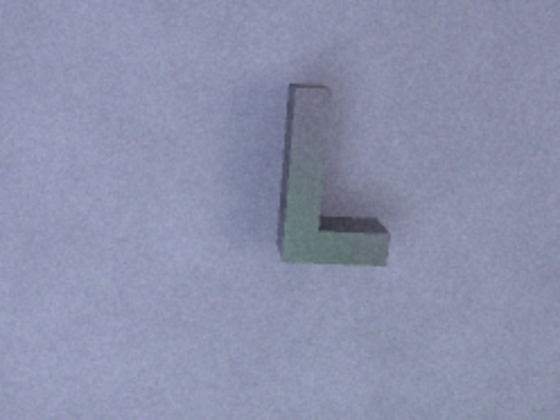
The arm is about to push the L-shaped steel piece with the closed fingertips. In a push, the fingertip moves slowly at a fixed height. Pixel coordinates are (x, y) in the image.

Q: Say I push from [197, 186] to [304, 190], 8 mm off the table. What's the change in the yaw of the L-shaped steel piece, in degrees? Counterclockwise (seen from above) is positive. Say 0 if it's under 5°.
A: 0
